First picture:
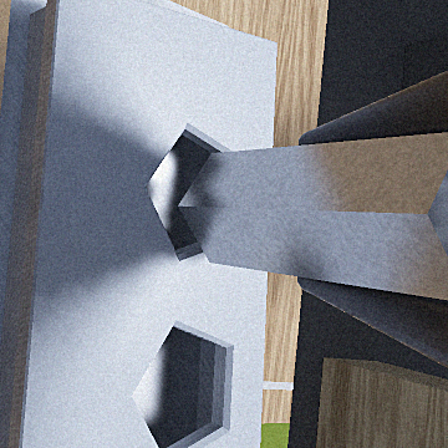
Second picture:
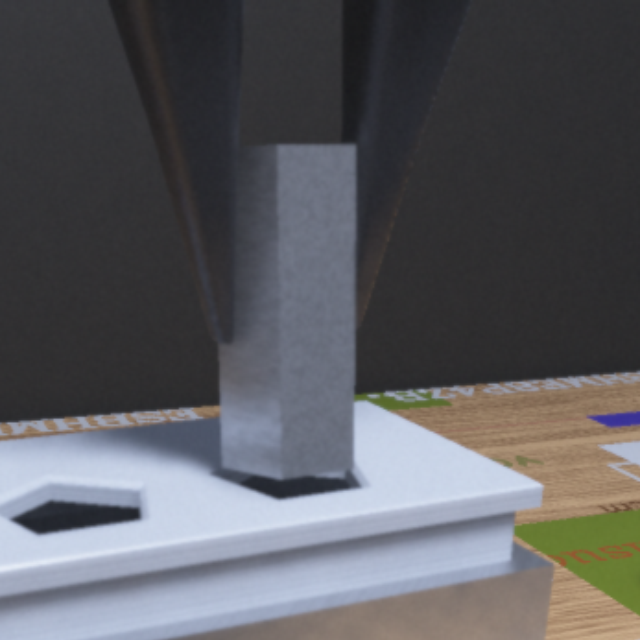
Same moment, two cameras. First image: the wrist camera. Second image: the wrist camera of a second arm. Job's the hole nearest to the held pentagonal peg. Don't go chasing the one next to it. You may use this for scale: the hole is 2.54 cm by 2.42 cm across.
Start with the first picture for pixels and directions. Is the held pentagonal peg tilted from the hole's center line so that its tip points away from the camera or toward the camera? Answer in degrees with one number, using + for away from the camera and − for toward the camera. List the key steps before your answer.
If it were straight, the held pentagonal peg would be seen about 46° from end-on
It's seen about 41° from end-on
Its rear end leans 46 - 41 = 5° toward the camera, so its tip points away from the camera
Final answer: +5

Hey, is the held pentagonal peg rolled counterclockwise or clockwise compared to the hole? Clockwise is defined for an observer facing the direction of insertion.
Counterclockwise

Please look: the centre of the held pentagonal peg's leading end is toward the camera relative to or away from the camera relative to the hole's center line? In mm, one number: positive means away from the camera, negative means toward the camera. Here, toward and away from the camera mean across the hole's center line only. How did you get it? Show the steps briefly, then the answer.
The first picture: tip at (224, 208), hole at (199, 192)
The second picture: tip at (290, 463), hole at (293, 472)
Let g be the gap along the axis, d the offset away from the first picture's camera, and s the offset downward in the first picture
s ≈ 2.9 mm
In the first picture it looks 4.8 mm out along the axis: 0.7 g + 0.72 d - 0.01 s = 4.8
In the second picture it looks 1.4 mm out along the axis: 0.95 g - 0.27 d - 0.16 s = 1.4
Solving: g = 3.0 mm, d = 3.8 mm
Final answer: +3.8
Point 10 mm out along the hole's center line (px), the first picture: (237, 193)
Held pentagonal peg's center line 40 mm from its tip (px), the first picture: (415, 214)
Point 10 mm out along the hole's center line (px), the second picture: (295, 415)
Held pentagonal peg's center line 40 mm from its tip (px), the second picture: (287, 211)
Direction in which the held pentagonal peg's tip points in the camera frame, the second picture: [0.02, 0.95, 0.30]
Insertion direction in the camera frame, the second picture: [-0.01, 0.92, 0.39]
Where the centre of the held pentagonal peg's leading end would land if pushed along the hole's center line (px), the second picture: (289, 480)
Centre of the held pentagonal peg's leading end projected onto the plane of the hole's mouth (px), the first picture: (213, 207)

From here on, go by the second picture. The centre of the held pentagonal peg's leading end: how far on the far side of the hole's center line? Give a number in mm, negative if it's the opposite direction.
-4.7

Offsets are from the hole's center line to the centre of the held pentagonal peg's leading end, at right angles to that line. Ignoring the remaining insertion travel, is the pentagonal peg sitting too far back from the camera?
No.
